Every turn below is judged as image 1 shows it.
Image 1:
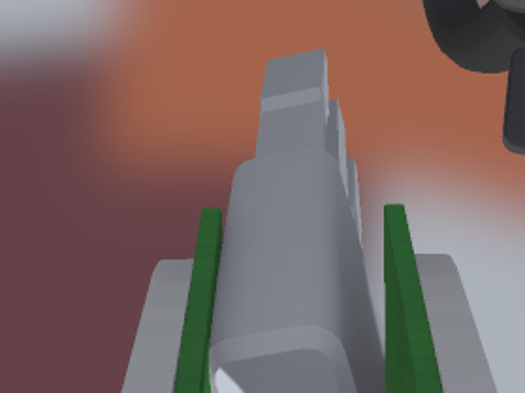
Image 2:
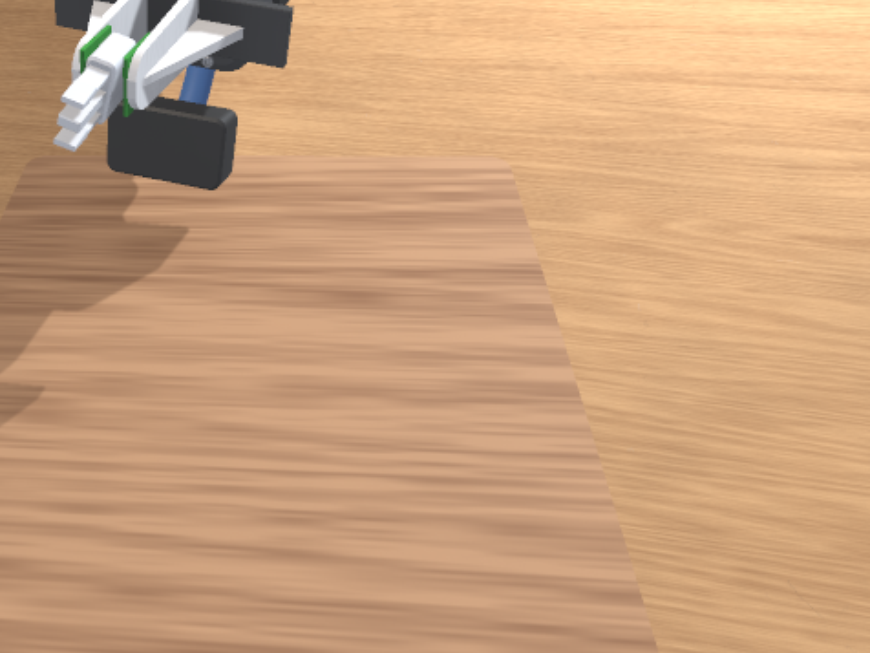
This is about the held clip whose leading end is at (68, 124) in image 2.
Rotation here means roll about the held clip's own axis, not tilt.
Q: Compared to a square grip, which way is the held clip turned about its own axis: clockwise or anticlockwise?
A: anticlockwise
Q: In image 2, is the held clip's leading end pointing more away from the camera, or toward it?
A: toward
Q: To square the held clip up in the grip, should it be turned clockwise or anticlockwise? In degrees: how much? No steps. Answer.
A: clockwise, 13°
